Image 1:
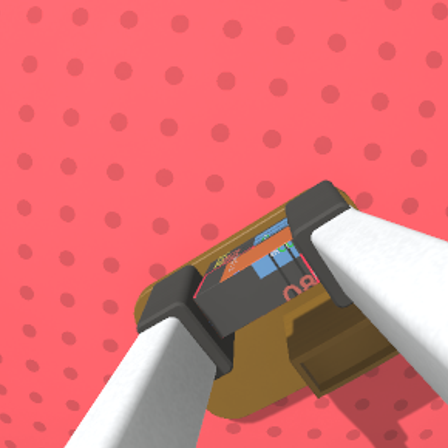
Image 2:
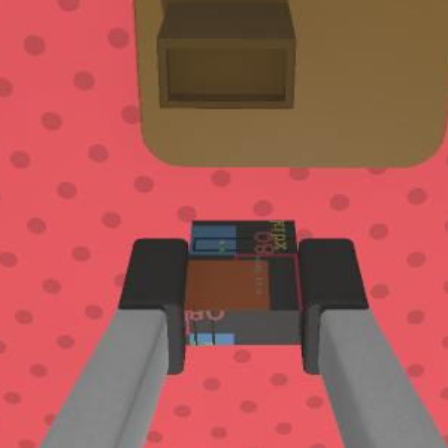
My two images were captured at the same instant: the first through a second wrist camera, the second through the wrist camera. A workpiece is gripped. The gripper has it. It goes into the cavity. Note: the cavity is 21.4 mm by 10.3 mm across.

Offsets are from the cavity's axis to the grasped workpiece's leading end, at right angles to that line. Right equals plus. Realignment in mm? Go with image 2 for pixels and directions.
-3.9 mm

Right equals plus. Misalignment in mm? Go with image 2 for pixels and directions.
3.9 mm

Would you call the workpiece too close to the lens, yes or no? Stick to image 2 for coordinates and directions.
No

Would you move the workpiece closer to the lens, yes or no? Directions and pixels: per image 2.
Yes

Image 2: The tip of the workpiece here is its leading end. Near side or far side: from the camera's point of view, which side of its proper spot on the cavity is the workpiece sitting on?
Far side

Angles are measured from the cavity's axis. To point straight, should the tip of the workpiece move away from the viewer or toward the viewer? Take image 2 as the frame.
away

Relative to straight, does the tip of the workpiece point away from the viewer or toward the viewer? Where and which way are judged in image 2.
toward
